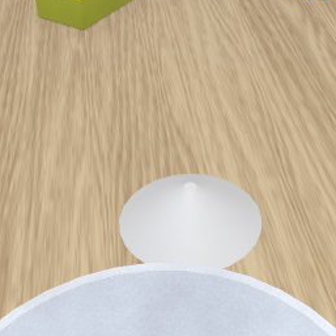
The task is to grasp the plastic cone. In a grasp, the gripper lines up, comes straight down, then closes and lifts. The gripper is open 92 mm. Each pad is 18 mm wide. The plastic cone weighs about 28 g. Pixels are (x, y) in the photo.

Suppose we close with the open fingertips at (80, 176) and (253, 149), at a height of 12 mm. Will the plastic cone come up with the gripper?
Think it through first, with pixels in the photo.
Way in: clear.
Between the pads: nothing. They close 4 mm short of it.
Answer: No
